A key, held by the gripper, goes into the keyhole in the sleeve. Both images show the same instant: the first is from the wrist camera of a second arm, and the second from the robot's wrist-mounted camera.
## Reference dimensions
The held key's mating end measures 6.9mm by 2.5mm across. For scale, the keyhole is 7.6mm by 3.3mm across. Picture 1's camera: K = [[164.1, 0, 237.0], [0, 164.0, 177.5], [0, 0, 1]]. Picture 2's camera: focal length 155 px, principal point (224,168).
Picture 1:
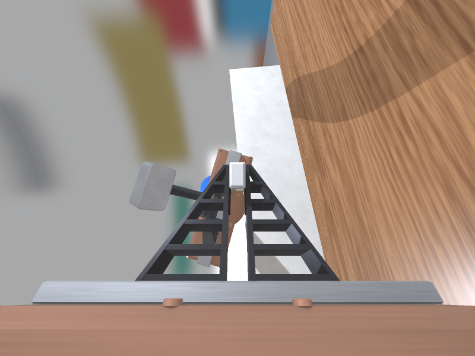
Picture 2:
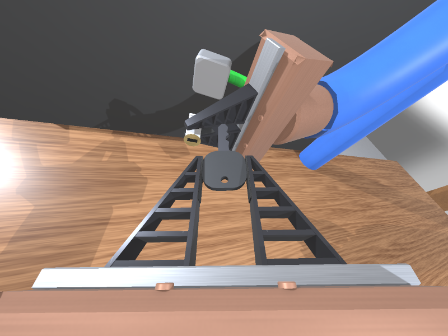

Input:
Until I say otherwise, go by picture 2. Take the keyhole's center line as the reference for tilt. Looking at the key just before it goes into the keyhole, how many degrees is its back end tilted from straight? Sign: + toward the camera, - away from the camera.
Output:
-3°
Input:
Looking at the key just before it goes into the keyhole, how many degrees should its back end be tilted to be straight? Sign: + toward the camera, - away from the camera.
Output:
+3°
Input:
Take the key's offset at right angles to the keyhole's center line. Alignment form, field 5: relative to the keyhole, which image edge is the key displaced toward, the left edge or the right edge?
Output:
Right edge
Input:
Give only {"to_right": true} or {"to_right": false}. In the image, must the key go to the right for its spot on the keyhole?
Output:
{"to_right": false}
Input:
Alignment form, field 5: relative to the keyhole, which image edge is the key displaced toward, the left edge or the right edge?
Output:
Right edge
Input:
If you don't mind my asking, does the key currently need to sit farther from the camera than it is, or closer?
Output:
farther
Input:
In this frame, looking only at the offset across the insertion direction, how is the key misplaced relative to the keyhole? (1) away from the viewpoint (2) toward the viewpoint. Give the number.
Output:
2
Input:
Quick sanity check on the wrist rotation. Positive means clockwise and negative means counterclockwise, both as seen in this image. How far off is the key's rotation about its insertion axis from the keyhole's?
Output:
-16°
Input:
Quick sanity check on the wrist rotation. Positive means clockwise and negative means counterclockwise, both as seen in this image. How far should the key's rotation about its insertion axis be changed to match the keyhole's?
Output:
16°
